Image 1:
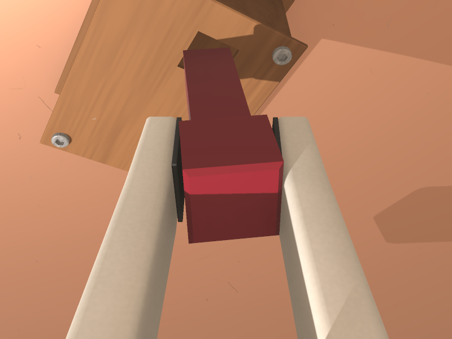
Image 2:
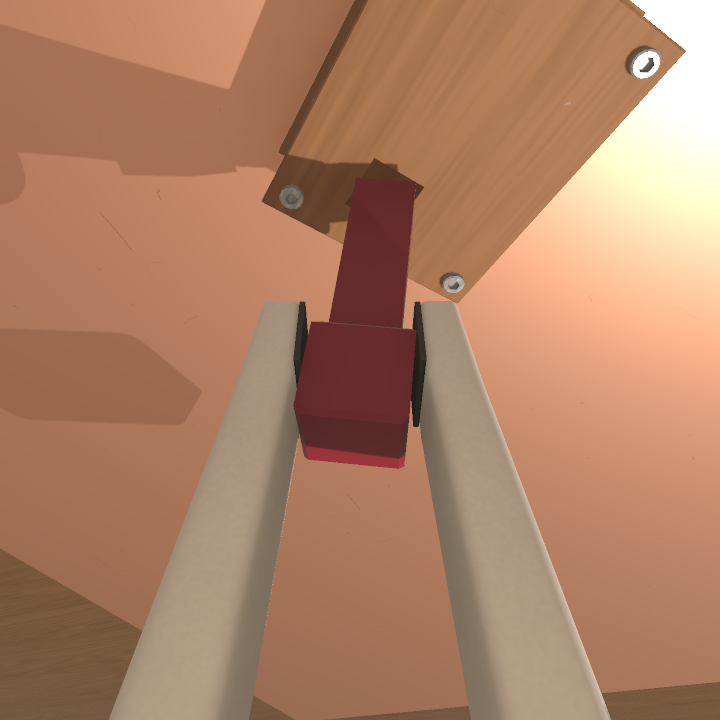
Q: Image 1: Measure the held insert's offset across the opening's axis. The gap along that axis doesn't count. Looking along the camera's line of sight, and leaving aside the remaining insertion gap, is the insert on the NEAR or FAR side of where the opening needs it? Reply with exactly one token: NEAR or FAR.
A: FAR
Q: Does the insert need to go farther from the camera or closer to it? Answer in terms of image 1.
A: Closer to the camera, by 0.8 mm.
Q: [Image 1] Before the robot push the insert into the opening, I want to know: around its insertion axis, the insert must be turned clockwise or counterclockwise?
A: Clockwise
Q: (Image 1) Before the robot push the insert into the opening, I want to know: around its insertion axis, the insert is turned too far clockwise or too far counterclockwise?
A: Too far counterclockwise
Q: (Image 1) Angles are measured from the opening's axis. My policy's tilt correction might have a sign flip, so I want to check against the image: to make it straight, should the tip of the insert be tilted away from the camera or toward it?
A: The tip should be tilted toward the camera.
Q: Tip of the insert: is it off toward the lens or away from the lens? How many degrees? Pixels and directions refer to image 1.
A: Away from the lens, 11°
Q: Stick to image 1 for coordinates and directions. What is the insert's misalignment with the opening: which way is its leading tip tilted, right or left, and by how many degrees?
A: Left, 4 degrees
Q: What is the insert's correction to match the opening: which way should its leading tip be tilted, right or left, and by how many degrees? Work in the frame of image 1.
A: Right, 4 degrees
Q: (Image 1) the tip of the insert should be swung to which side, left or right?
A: right
